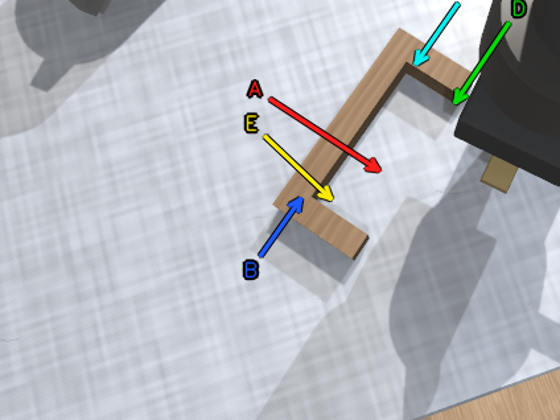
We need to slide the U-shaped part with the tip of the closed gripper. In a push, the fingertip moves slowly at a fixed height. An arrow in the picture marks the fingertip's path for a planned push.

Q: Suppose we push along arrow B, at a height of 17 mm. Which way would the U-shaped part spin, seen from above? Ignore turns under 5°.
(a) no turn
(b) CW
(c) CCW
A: a
